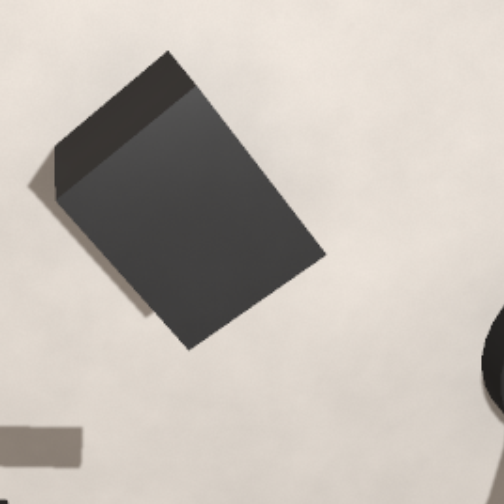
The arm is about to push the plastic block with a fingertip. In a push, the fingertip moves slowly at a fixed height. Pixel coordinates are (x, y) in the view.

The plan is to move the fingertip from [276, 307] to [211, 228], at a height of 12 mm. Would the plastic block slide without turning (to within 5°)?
Yes
